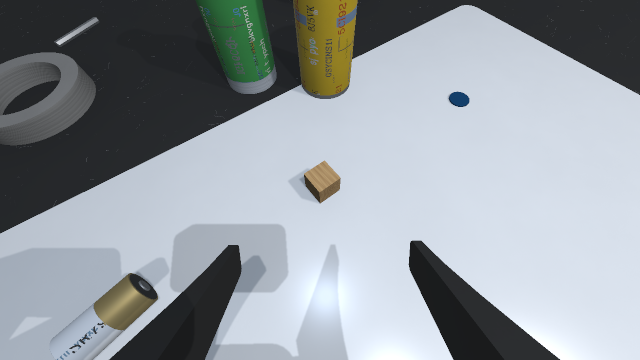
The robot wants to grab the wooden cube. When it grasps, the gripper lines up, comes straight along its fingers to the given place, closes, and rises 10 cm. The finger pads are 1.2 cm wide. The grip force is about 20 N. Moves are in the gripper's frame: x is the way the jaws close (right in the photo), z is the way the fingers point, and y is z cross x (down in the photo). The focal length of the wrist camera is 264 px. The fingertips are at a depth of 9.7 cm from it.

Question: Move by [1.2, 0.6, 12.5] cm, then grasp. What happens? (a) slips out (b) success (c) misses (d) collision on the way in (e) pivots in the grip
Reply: b

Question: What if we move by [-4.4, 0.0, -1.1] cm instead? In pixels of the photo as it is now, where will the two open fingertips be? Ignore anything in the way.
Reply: [98, 278] and [286, 274]

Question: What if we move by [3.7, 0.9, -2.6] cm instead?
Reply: [348, 334] and [570, 329]
